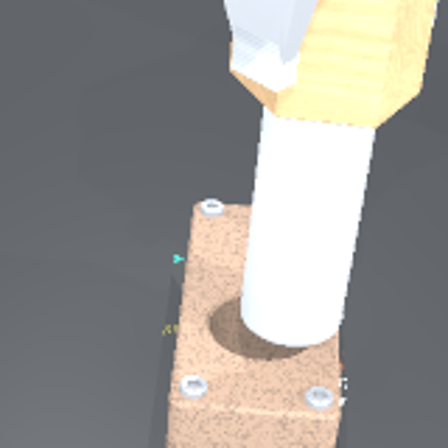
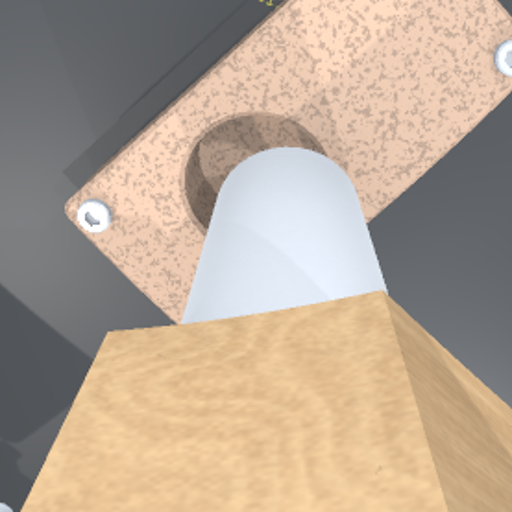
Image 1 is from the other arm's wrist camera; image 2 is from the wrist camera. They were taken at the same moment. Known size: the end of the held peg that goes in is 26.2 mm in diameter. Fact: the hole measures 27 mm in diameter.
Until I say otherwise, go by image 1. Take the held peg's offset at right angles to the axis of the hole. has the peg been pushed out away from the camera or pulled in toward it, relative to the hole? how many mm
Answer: pushed out away from the camera, 1.7 mm
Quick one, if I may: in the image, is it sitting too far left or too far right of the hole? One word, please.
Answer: right
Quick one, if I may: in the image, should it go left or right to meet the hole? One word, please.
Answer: left
